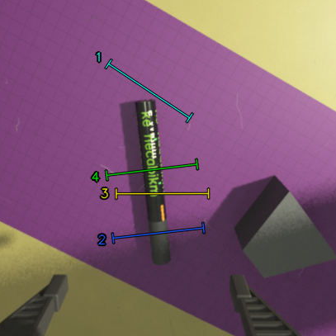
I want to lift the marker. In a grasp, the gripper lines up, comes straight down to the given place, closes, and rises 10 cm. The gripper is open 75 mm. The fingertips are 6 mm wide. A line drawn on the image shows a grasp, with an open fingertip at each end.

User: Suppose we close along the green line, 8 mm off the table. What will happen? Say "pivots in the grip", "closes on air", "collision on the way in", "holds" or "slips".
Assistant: holds
